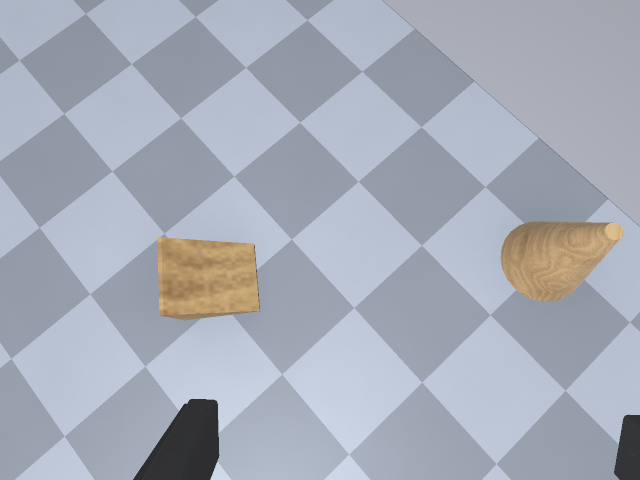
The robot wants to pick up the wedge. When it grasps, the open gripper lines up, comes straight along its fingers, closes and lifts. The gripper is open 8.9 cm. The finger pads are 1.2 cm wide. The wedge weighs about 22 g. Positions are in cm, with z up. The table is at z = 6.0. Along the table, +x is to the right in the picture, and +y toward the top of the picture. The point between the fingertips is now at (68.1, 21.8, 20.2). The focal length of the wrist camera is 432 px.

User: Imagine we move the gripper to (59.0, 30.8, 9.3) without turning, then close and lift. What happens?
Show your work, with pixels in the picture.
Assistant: Open fingertips: (108, 206) and (276, 209)
Their height above the table: 3.3 cm
Way in: clear.
Between the pads: nothing. They close 0.8 cm to the side of it.
Answer: The fingers miss it, and close on air.

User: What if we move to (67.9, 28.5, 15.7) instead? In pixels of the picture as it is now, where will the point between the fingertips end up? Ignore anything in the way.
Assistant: (376, 210)

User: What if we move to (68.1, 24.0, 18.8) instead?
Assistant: (400, 335)

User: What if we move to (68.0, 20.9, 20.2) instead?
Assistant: (413, 478)

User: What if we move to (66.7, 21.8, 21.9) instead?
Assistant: (359, 450)

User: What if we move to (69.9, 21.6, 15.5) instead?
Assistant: (444, 413)

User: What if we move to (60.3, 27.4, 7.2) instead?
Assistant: (223, 277)

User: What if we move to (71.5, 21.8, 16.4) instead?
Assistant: (500, 411)

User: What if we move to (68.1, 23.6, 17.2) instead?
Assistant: (393, 351)
